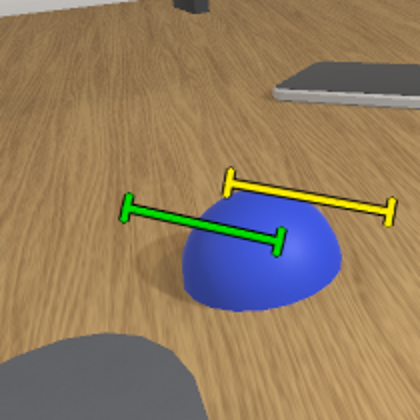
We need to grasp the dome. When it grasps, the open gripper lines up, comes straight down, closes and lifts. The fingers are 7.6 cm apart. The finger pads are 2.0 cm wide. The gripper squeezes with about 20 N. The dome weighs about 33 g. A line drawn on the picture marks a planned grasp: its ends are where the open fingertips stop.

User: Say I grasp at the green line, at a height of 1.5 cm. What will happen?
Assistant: A finger hits the dome on the way in.
